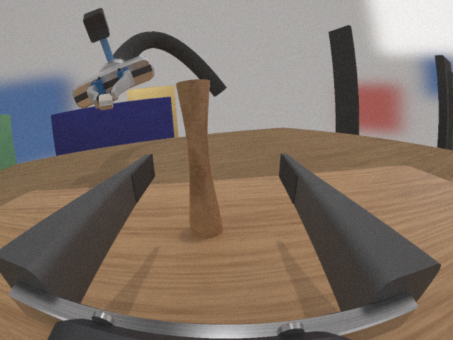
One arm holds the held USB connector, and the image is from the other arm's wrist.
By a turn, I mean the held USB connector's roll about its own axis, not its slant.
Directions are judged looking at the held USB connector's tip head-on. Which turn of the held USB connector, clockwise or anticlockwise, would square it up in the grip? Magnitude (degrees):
18° anticlockwise

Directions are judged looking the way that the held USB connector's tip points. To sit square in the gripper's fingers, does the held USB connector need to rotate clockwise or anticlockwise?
clockwise

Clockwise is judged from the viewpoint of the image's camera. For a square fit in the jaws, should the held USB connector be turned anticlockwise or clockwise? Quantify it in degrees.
18° anticlockwise

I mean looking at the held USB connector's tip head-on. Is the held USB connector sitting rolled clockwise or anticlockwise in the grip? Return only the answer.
clockwise
